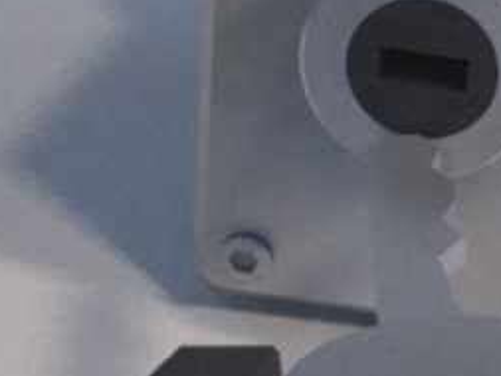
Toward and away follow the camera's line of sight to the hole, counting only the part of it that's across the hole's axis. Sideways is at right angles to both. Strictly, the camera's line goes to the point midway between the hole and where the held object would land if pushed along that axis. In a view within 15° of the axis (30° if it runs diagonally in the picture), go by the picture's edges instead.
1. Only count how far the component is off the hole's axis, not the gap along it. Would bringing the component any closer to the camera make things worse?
No

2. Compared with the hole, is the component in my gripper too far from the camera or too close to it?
It's too far from the camera.

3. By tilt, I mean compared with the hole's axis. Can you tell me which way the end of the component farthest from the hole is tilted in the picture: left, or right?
Right

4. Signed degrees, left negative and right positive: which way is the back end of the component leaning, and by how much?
+11°

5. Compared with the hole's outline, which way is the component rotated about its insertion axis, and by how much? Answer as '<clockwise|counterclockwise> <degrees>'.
counterclockwise 9
